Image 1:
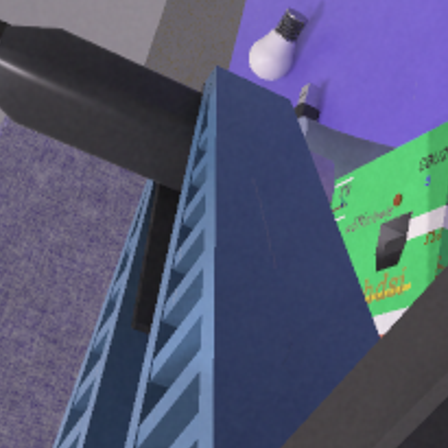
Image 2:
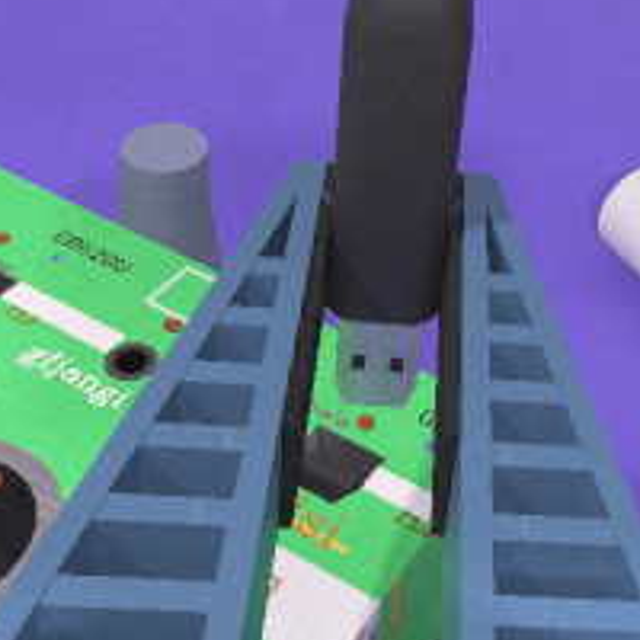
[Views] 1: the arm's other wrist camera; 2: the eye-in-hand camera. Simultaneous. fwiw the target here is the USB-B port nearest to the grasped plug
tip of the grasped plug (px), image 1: (320,198)
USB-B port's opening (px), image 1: (391,242)
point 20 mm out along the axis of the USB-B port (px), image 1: (274,192)
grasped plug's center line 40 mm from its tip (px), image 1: (51,80)
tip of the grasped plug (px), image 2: (375,379)
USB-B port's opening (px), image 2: (329,465)
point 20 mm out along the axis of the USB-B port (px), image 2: (341,320)
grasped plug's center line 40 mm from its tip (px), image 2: (409,25)
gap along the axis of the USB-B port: 0.015 m
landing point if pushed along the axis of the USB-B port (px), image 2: (365,484)
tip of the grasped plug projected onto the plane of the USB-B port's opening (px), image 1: (408,236)

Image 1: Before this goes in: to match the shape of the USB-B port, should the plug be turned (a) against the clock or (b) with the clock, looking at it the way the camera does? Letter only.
b

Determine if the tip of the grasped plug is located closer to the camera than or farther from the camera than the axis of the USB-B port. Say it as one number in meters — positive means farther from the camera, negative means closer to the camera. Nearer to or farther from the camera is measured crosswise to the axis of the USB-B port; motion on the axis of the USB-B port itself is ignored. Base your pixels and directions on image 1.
-0.004

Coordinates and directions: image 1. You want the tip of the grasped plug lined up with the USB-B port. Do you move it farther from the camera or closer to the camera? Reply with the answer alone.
farther
